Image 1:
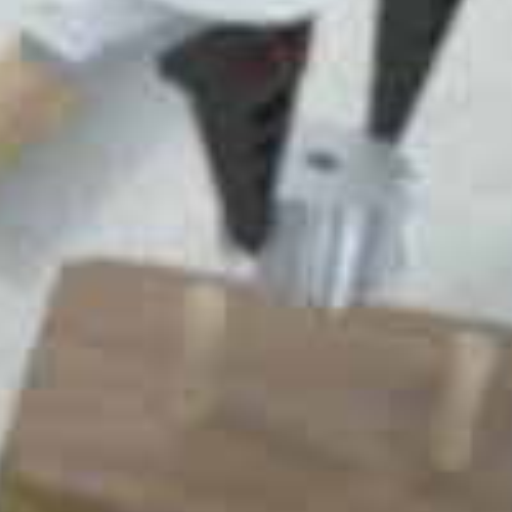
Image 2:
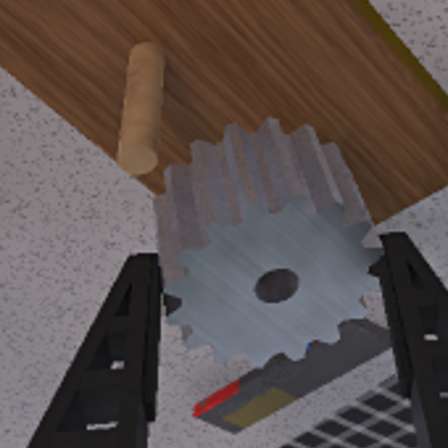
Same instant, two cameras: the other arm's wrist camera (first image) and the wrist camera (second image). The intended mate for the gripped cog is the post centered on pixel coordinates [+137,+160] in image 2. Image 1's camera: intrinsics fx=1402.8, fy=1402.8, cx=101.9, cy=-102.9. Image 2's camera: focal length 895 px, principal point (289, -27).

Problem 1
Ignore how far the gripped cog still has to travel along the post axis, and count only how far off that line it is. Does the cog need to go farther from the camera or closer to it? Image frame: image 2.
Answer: Closer to the camera, by 5.6 mm.
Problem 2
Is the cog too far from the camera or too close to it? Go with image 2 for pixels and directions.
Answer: Too far from the camera, by 5.6 mm.
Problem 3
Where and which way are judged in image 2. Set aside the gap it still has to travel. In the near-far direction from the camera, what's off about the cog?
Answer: It's too far from the camera.
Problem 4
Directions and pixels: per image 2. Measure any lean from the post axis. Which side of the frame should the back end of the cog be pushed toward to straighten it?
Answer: Left
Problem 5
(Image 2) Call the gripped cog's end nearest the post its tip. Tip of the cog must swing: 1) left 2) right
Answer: 2
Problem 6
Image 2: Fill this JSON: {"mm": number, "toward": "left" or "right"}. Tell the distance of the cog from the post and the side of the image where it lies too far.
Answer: {"mm": 18.6, "toward": "right"}
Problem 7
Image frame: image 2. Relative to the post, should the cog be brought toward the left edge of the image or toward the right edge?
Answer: It should be brought toward the left edge.
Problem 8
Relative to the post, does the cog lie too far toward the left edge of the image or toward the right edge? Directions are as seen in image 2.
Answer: It lies too far toward the right edge.
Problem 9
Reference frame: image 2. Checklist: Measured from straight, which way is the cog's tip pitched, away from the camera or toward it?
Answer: The tip is pitched 6° away from the camera.
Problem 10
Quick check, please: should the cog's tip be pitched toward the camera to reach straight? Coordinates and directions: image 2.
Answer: Yes
